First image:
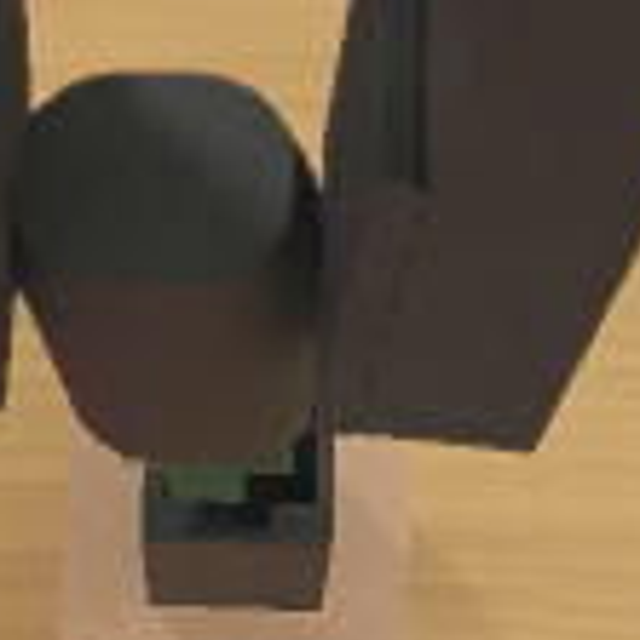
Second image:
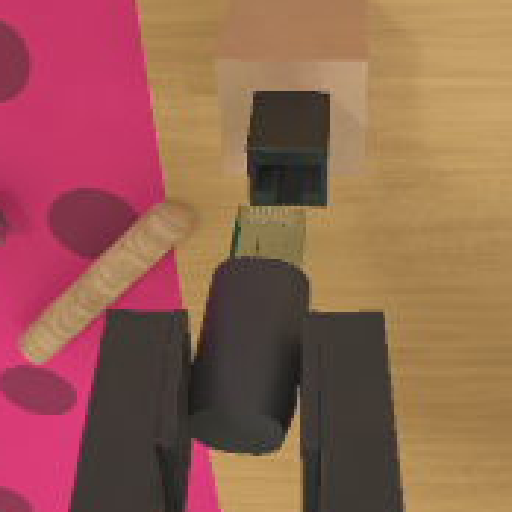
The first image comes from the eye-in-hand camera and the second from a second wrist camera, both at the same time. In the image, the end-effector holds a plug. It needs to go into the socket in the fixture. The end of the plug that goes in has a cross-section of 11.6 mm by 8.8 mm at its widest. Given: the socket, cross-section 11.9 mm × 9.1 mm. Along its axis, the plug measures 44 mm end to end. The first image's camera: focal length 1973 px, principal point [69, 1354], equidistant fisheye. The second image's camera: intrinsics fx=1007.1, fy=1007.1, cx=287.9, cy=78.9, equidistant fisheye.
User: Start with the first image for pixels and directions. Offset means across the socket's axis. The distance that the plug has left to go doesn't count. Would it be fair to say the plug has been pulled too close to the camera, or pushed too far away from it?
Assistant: pulled
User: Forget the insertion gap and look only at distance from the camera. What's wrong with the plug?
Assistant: Too close to the camera.
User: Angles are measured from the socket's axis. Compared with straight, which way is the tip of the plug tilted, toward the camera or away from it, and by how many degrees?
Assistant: Away from the camera, 3.8°
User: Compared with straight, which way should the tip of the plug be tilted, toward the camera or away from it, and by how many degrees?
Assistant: Toward the camera, 3.8°
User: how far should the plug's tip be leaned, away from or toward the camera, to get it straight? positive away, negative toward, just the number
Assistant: -3.8°
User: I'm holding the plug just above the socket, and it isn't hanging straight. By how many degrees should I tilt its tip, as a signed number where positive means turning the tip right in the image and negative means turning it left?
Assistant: -3.5°
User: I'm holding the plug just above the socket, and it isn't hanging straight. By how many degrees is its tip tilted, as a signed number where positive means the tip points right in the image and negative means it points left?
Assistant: 3.5°
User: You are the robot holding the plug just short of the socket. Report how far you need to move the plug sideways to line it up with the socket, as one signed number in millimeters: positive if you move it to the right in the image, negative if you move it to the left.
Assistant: +2 mm
